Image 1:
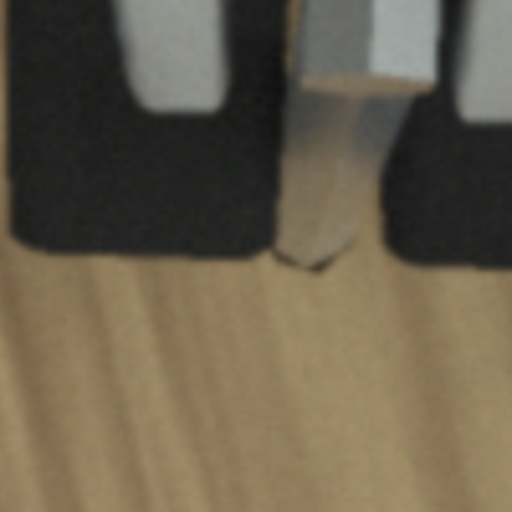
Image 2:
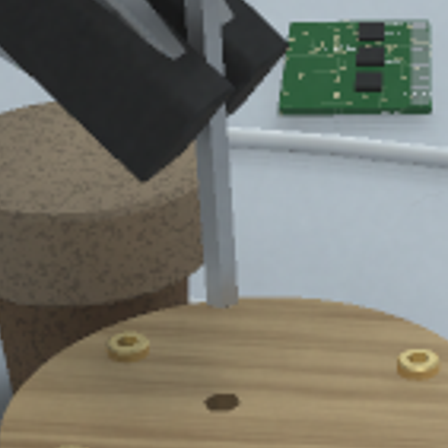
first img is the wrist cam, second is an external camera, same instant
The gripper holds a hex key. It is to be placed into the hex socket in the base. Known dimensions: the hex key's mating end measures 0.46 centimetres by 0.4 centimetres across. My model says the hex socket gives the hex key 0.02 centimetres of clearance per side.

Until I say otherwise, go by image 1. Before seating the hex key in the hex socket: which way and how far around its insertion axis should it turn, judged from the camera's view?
counterclockwise 16.0°

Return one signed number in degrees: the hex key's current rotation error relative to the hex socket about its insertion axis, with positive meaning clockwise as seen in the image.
16.0

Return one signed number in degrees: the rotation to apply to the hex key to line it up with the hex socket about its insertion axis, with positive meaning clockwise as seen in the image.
-16.0

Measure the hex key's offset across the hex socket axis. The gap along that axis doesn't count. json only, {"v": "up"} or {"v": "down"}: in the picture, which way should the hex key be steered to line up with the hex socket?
{"v": "up"}

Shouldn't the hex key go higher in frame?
Yes

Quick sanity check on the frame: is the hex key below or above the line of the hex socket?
Below
